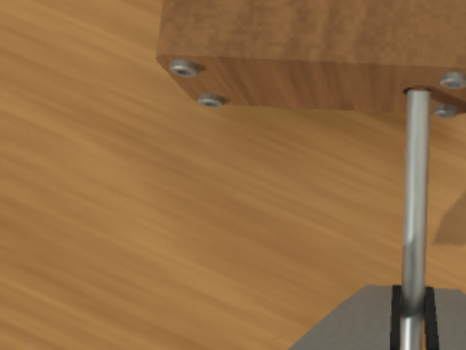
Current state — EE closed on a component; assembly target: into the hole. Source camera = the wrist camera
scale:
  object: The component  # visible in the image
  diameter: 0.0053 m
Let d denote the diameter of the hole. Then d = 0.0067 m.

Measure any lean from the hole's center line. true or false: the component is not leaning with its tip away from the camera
true
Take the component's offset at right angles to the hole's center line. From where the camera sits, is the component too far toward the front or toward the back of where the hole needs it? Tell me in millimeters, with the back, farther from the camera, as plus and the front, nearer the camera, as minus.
-3.2 mm
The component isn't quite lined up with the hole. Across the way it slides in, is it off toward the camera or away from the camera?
toward
